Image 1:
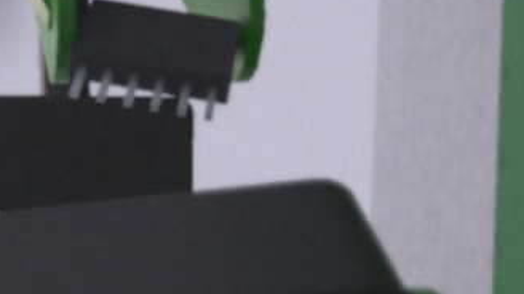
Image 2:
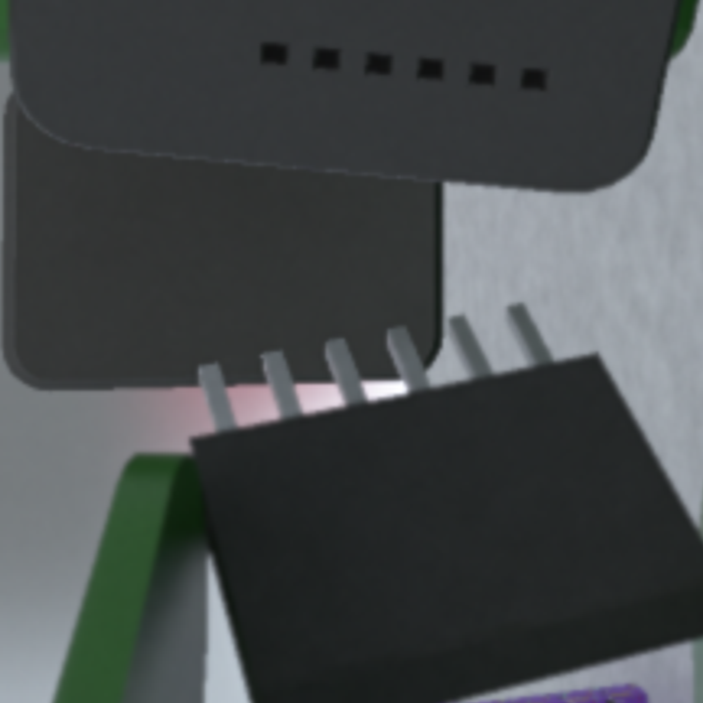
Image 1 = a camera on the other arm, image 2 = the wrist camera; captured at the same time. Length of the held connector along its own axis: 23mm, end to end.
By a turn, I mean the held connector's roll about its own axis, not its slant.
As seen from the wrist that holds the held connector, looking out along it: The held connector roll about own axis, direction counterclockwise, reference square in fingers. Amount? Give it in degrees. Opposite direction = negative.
0
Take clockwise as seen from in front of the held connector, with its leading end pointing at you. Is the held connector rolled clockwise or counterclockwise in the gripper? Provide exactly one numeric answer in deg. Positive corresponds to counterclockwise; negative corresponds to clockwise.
0
